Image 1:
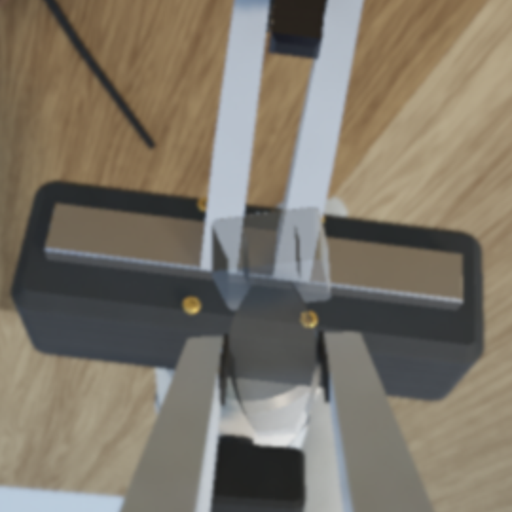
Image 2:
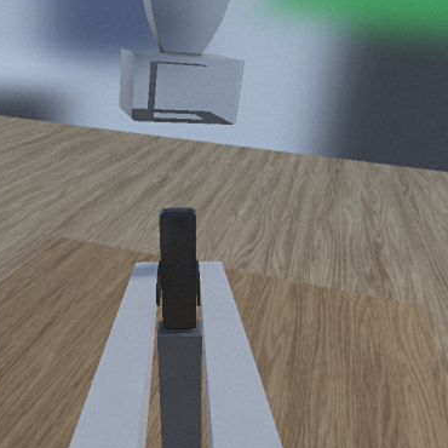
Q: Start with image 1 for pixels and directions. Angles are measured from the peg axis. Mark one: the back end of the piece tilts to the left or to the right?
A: right
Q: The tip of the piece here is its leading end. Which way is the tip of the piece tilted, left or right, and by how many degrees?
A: Left, 6 degrees
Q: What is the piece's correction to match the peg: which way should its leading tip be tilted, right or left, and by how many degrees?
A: Right, 6 degrees
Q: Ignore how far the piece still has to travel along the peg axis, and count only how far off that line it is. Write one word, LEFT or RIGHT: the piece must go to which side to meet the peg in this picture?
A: RIGHT
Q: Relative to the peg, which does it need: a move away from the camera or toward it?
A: toward
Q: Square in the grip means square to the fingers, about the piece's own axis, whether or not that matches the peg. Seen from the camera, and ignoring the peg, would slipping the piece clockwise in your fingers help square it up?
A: Yes
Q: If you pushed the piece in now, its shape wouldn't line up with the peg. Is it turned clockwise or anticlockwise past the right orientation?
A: It's turned anticlockwise past it.
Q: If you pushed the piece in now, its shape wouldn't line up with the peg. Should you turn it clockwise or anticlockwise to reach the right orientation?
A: Turn it clockwise.
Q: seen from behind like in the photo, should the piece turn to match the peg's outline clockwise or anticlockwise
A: clockwise
